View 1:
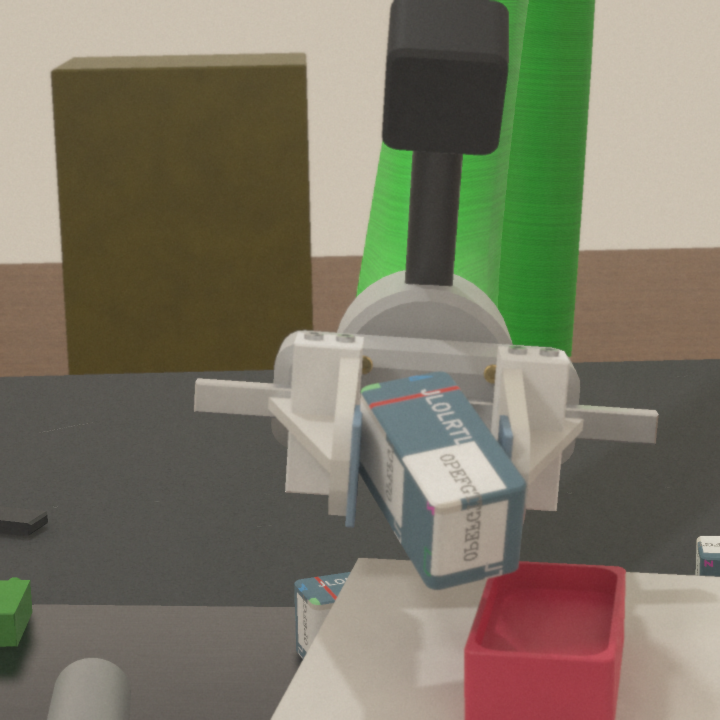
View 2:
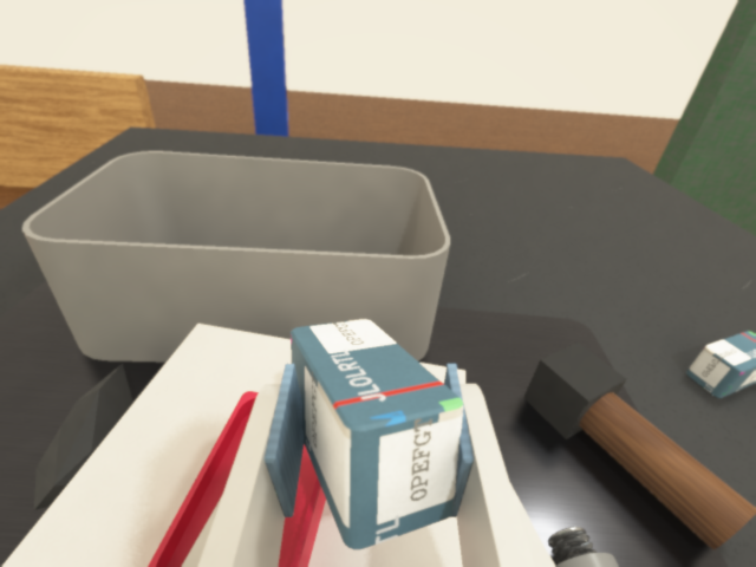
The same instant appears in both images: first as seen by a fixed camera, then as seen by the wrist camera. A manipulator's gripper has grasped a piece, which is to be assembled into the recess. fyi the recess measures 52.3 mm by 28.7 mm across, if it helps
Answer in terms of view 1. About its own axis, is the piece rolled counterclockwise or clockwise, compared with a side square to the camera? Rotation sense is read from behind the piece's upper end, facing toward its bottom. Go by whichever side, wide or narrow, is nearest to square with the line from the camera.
counterclockwise
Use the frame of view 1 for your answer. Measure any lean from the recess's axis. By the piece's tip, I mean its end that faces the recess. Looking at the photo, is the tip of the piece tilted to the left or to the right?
To the left.
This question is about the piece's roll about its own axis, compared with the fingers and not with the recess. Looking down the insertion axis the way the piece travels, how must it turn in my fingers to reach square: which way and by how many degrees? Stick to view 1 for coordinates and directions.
Clockwise, 23 degrees
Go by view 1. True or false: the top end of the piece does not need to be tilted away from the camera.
False
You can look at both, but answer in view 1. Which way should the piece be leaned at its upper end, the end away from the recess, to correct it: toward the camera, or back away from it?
Back away from it
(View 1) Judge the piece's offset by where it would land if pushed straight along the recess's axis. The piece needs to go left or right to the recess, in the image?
Right
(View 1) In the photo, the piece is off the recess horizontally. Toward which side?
The left side
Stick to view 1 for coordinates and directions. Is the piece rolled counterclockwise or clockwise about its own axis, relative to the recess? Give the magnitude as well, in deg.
counterclockwise, 32°
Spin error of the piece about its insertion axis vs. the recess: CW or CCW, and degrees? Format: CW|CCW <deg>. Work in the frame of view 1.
CCW 32
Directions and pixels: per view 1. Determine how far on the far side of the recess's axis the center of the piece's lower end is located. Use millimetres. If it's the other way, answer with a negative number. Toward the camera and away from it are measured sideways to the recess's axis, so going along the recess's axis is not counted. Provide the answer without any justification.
2.0
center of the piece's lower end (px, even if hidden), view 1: [436, 518]
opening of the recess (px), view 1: [549, 606]
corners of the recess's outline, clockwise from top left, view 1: [499, 562], [619, 568], [607, 657], [471, 649]
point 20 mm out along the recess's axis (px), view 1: [550, 522]
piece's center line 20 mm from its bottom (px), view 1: [440, 448]
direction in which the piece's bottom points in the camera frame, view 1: [-0.02, 0.82, 0.57]
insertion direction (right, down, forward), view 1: [0.02, 0.97, 0.25]
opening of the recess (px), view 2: [257, 483]
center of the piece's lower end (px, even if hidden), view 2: [360, 455]
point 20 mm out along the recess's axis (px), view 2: [249, 437]
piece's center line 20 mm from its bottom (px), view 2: [361, 375]
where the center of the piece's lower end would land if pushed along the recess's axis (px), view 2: [355, 500]
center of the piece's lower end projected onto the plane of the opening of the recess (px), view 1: [436, 601]
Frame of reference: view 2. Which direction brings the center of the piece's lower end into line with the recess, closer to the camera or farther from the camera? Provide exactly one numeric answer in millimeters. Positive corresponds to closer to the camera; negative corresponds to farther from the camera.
-7.8
